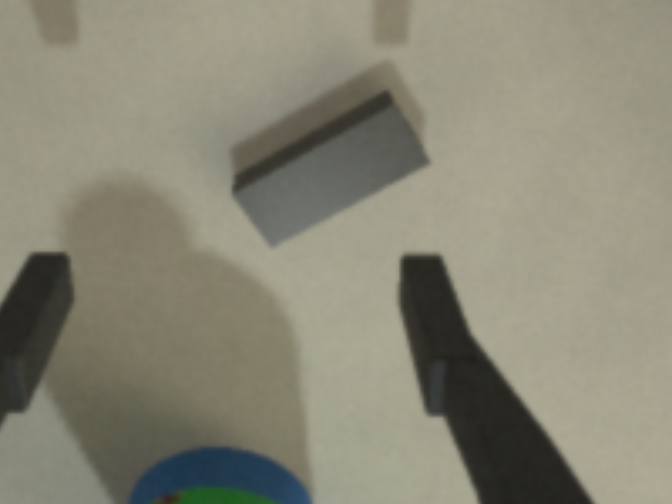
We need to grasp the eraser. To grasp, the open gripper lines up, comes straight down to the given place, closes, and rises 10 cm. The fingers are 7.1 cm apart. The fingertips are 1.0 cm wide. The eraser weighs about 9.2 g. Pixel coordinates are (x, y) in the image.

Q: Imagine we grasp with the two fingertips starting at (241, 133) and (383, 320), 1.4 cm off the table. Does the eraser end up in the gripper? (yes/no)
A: no
